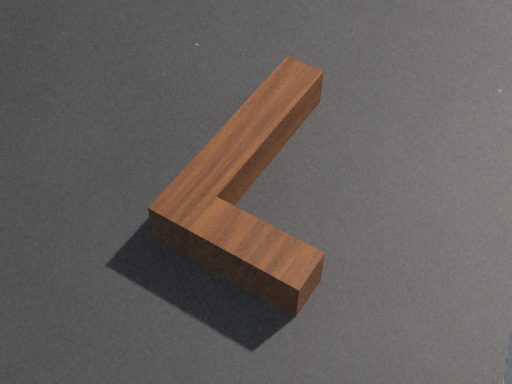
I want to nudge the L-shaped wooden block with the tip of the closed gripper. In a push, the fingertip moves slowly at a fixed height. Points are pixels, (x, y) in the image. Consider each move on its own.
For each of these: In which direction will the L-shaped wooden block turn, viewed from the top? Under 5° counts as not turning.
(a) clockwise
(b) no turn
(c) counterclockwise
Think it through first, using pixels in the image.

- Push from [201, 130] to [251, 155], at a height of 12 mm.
Center of mass: [246, 180]
Looking along the push, its line passes 20 mm left of the center of mass.
Pushing on the left turns it clockwise.
Answer: a

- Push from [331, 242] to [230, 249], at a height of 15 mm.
Center of mass: [246, 180]
Looking along the push, its line passes 50 mm left of the center of mass.
Pushing on the left turns it clockwise.
Answer: a

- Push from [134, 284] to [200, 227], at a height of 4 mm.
Center of mass: [246, 180]
Looking along the push, its line passes 1 mm left of the center of mass.
That leaves almost no lever to turn it.
Answer: b

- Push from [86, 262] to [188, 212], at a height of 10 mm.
Center of mass: [246, 180]
Looking along the push, its line passes 1 mm left of the center of mass.
That leaves almost no lever to turn it.
Answer: b

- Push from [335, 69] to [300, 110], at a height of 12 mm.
Center of mass: [246, 180]
Looking along the push, its line passes 3 mm right of the center of mass.
That leaves almost no lever to turn it.
Answer: b
